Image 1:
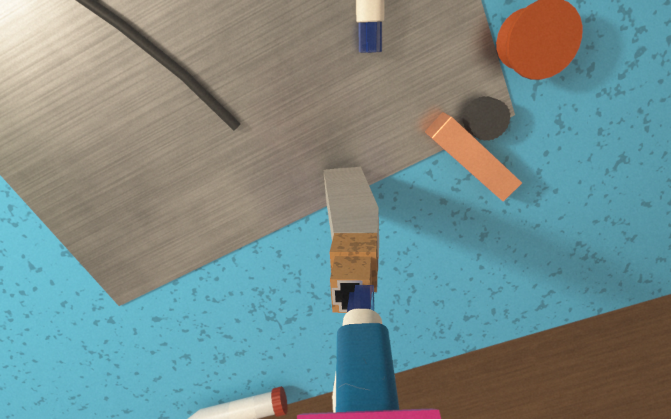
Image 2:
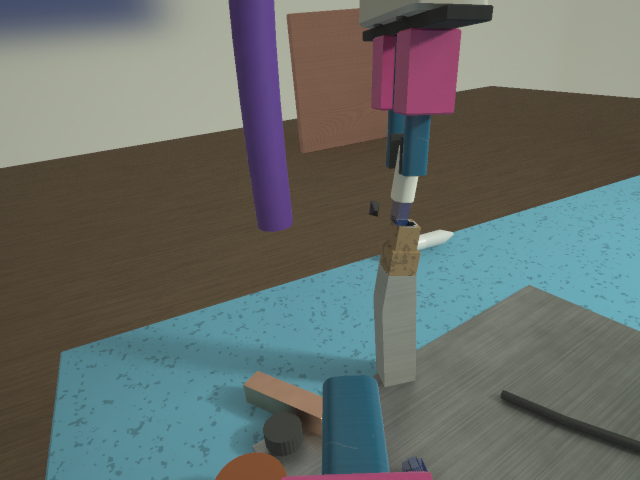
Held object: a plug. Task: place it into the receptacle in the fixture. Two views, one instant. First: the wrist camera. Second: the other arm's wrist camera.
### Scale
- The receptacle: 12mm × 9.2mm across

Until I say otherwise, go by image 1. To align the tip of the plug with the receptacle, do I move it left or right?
left

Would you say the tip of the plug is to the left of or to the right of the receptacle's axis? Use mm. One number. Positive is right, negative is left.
+5.3

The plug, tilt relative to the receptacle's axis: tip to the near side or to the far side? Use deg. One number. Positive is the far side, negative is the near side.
0

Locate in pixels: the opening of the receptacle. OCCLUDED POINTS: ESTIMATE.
(350,296)

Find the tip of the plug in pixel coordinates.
(365,297)

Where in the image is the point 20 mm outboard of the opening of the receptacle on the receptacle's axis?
(345,334)

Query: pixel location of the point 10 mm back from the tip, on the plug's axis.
(363,315)

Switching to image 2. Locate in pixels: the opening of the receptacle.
(405,223)

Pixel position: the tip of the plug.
(397,222)

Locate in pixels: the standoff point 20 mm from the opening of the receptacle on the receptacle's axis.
(411,192)

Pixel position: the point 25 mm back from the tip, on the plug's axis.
(404,183)

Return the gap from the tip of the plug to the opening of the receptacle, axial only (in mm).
0.2 mm

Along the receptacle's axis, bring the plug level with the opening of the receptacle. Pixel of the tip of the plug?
(397,222)

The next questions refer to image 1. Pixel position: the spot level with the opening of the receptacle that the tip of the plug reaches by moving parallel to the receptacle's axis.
(365,297)
